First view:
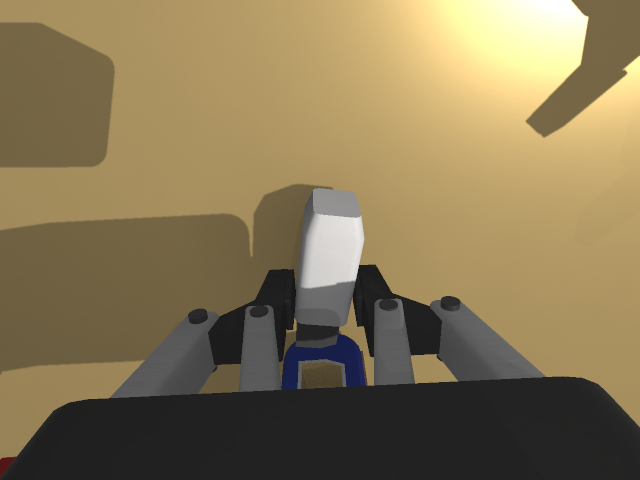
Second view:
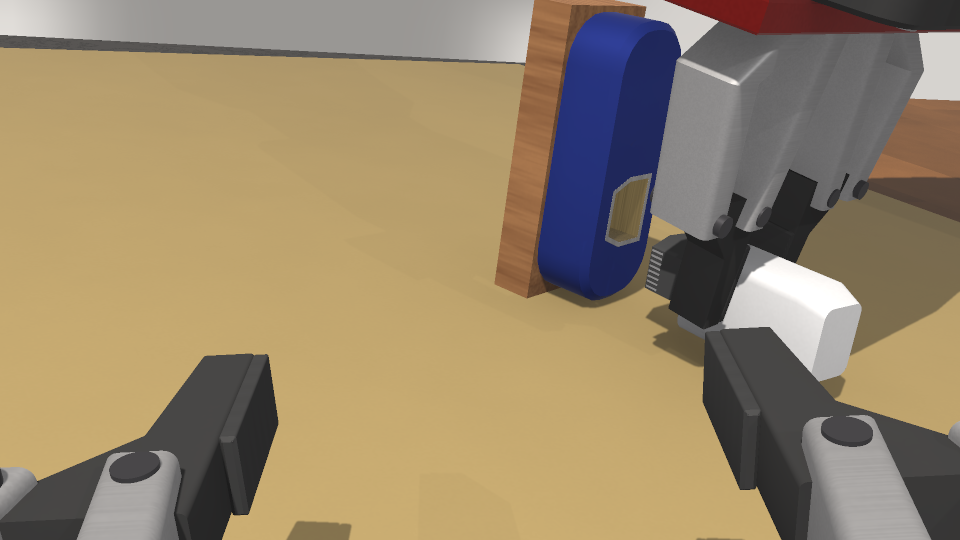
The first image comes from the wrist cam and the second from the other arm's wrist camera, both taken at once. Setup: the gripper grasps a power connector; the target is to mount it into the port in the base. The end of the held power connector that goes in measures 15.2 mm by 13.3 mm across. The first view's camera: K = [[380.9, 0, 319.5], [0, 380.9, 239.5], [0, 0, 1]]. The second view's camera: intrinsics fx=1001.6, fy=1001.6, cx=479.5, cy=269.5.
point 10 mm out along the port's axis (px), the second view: (661, 223)
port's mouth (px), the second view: (627, 211)

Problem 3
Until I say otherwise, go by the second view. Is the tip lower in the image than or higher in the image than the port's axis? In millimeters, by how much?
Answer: lower, 8.8 mm

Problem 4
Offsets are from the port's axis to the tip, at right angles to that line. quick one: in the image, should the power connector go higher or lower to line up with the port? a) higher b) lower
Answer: a

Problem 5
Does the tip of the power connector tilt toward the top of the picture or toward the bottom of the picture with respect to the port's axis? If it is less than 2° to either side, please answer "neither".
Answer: up

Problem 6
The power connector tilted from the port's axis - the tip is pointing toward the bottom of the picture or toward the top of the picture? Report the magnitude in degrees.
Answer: up, 3.6°
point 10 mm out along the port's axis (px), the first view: (318, 359)
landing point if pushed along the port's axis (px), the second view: (622, 247)

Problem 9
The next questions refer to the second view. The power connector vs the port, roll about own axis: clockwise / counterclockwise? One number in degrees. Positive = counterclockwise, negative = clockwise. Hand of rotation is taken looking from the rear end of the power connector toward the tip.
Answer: 0.5
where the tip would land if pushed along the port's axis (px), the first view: (319, 358)
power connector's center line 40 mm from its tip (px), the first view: (331, 230)
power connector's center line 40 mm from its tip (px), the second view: (801, 326)

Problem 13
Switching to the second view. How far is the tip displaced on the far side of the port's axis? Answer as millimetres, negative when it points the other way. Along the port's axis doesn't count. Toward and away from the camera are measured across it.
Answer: 3.7

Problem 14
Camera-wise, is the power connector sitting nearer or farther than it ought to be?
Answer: farther
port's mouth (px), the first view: (321, 380)

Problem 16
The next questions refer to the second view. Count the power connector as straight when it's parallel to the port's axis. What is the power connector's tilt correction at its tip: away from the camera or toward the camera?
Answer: The tip needs 11.8° toward the camera.

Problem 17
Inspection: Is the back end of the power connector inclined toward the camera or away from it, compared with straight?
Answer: The back end is inclined 11.8° toward the camera.
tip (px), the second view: (667, 263)
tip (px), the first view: (315, 331)
